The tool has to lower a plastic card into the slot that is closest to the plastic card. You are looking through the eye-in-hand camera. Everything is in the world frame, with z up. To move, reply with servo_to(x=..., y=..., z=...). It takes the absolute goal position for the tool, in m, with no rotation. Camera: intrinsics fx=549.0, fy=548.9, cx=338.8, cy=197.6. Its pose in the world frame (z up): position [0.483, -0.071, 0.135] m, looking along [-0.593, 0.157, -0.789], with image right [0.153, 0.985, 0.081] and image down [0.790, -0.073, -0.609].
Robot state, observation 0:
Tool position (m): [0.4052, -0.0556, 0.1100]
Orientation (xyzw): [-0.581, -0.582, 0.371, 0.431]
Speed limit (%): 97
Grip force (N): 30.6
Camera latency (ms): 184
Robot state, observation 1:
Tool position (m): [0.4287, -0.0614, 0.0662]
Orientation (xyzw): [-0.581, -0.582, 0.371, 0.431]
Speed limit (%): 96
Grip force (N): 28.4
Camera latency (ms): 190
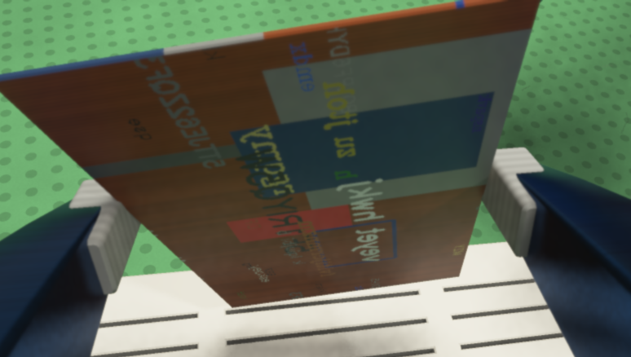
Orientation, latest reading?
[-0.581, -0.582, 0.371, 0.431]
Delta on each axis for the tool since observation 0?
[0.0235, -0.0058, -0.0438]
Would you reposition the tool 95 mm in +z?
servo_to(x=0.4287, y=-0.0614, z=0.1612)
